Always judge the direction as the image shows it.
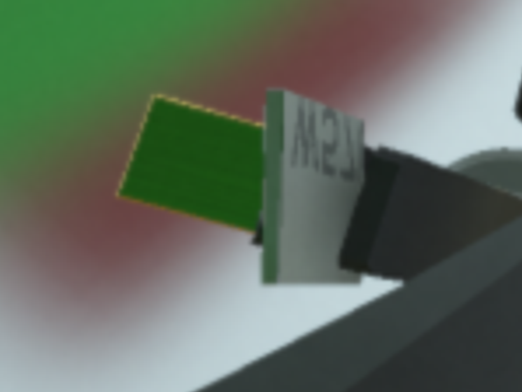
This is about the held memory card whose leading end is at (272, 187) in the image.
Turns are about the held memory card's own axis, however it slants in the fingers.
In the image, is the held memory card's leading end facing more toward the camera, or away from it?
toward

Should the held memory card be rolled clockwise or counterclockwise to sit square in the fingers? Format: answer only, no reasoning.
clockwise
